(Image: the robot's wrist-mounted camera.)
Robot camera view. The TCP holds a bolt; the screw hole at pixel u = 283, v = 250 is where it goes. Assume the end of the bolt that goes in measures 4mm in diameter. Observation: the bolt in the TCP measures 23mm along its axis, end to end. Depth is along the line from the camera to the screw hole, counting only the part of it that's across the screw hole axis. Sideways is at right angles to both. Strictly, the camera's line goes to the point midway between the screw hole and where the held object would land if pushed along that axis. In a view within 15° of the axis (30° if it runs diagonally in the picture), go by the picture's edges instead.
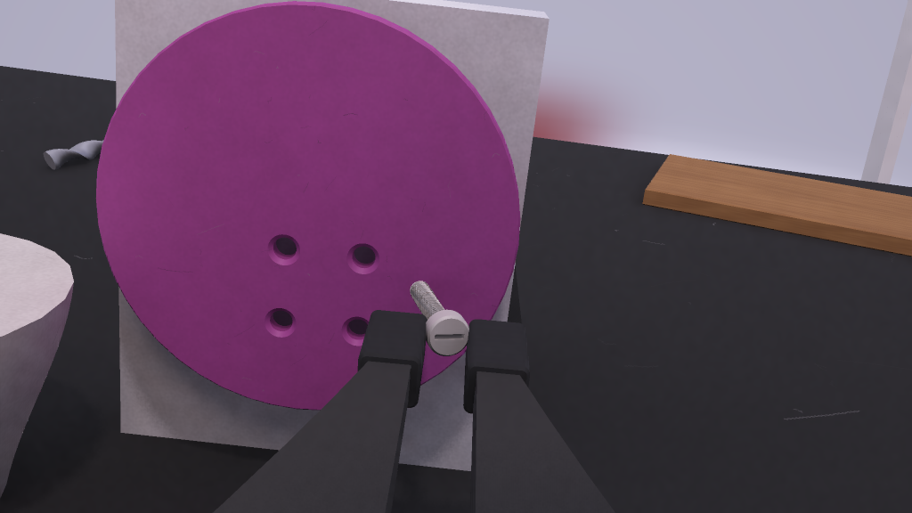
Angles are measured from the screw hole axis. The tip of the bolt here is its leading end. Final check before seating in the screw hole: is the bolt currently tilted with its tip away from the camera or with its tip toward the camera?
It is tilted with its tip 7° away from the camera.
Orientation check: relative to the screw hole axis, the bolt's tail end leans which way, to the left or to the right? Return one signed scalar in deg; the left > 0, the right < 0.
-15
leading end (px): (419, 289)
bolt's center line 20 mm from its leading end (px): (445, 330)
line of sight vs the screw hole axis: 22°
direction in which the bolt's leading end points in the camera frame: [-0.26, -0.32, 0.91]
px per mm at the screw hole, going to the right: 5.1
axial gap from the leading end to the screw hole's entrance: 5.2 mm
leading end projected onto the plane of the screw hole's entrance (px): (421, 280)
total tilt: 17°
